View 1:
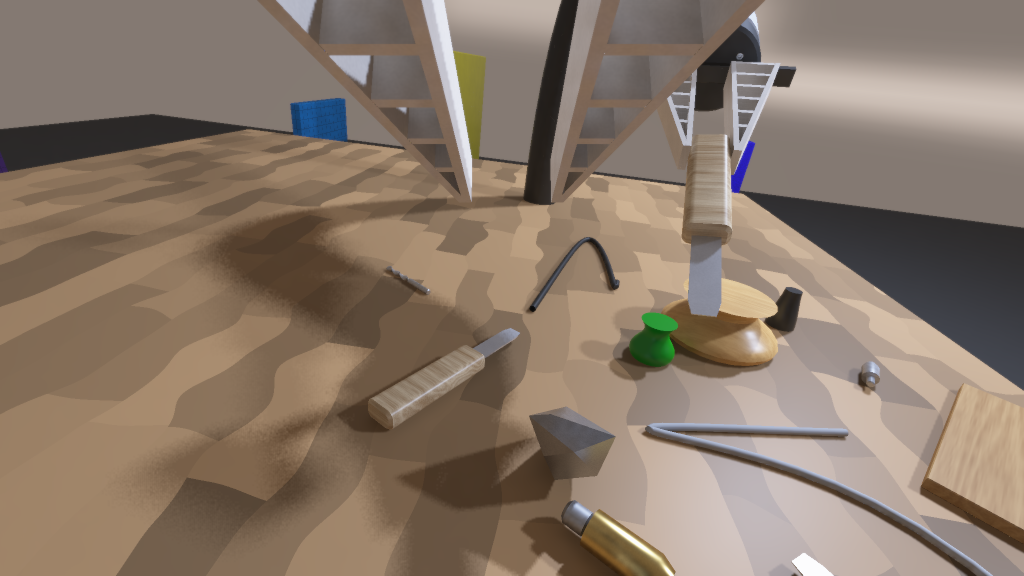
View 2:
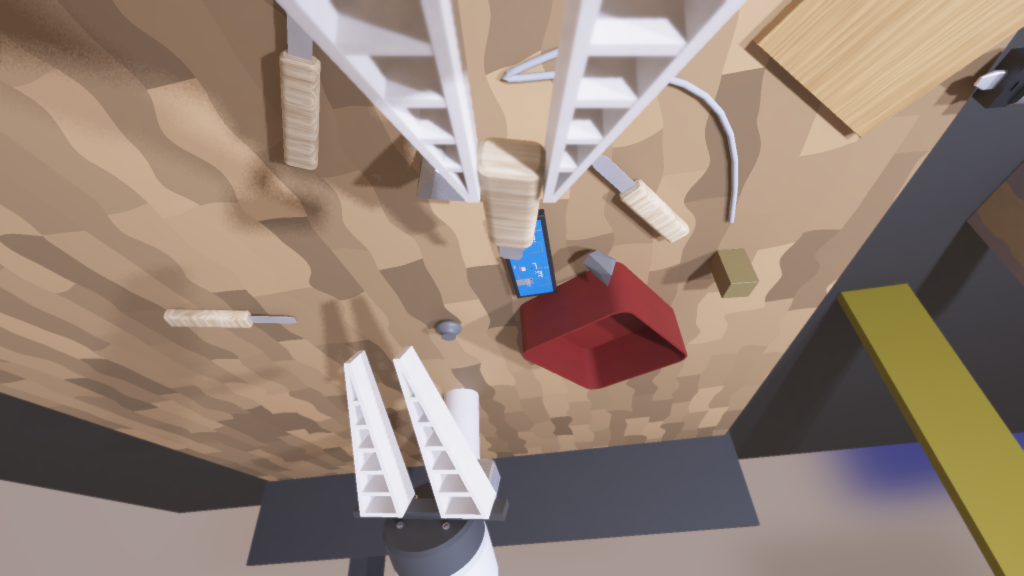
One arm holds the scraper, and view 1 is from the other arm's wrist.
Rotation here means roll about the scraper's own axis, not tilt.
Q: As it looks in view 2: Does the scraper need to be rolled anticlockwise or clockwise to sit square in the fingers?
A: anticlockwise

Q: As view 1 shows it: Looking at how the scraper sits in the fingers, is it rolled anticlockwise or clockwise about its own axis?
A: anticlockwise

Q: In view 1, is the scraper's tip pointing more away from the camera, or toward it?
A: toward
